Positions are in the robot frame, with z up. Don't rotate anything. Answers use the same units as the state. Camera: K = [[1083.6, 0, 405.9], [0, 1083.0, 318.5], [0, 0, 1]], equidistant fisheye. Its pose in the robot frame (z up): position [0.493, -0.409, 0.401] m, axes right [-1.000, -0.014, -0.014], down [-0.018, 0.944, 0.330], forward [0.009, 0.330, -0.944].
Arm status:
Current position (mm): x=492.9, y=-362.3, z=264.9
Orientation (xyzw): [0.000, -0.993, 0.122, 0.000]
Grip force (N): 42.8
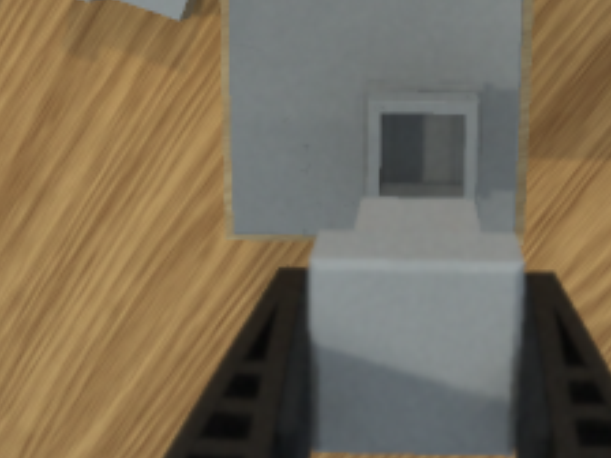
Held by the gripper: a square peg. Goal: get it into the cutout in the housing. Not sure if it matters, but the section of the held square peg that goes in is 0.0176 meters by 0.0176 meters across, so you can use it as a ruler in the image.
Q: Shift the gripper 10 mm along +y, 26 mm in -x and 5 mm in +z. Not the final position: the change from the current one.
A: x=-26.0, y=10.0, z=5.0
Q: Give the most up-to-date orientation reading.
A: [0.000, -0.993, 0.122, 0.000]
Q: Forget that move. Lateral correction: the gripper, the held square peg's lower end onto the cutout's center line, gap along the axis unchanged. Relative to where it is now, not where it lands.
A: x=-0.9, y=0.3, z=0.0
